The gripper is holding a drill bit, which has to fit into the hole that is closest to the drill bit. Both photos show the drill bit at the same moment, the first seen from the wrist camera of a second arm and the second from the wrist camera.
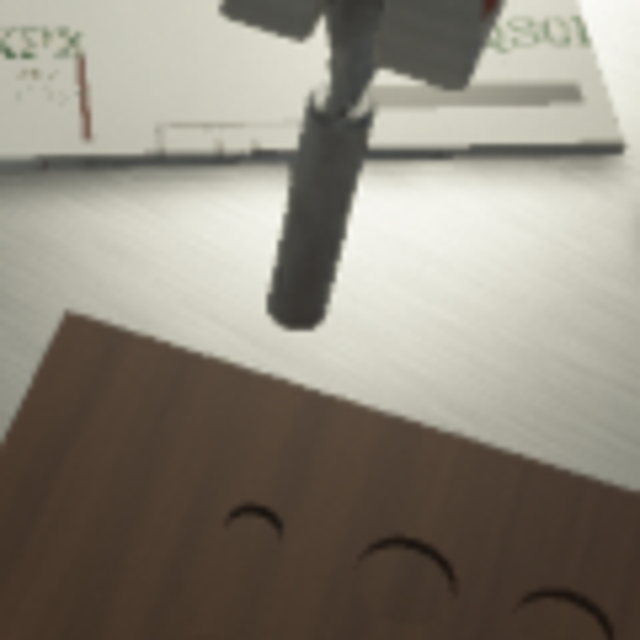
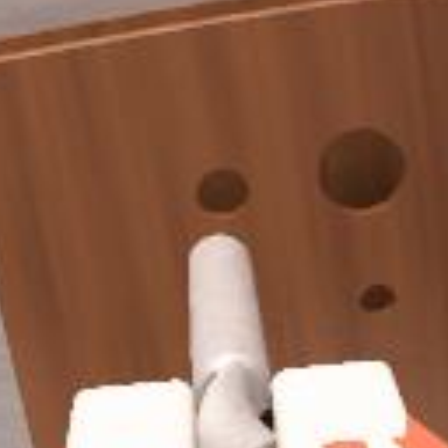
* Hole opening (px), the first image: (254, 529)
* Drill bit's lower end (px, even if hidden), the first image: (295, 311)
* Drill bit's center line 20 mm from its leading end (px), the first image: (323, 186)
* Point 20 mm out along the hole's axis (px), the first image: (274, 436)
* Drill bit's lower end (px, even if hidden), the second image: (219, 262)
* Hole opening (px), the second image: (223, 194)
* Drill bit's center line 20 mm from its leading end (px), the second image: (227, 336)
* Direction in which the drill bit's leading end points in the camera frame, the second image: [0.04, -0.40, 0.92]
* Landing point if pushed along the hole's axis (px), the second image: (209, 167)
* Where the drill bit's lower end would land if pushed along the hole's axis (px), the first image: (254, 500)
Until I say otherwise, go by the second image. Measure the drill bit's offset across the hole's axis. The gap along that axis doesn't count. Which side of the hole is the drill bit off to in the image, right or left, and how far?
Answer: Left, 1 mm
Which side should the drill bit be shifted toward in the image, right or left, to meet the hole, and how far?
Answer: Right, 1 mm
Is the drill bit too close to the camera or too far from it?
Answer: Too close
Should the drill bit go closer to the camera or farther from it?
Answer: Farther
